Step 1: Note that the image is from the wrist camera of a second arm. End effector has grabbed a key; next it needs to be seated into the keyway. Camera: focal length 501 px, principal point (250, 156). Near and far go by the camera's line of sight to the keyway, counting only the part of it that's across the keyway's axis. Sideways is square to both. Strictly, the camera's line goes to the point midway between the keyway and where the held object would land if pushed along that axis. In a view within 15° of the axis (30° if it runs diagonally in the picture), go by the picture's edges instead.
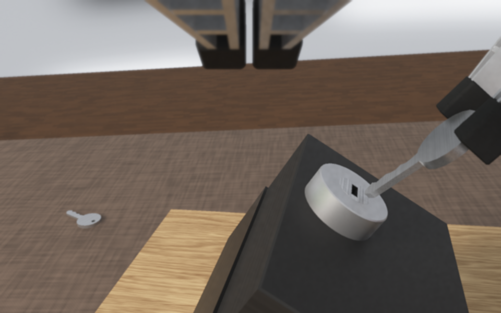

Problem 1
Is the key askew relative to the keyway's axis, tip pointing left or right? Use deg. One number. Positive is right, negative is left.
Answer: -14
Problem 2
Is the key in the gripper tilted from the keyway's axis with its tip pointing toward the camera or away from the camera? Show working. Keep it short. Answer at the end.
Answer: If it were straight, the key would be seen about 67° from end-on
It's seen about 65° from end-on
Its tail end leans 67 - 65 = 2° toward the camera, so its tip points away from the camera
So: Away
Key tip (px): (366, 194)
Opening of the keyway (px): (354, 190)
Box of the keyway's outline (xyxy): [351, 183, 358, 197]
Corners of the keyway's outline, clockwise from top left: (352, 183), (358, 187), (357, 197), (351, 193)
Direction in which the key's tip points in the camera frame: [-0.64, 0.55, 0.54]
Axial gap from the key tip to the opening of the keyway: 1.4 mm
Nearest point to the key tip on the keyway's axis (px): (357, 187)
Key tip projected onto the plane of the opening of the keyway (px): (364, 197)
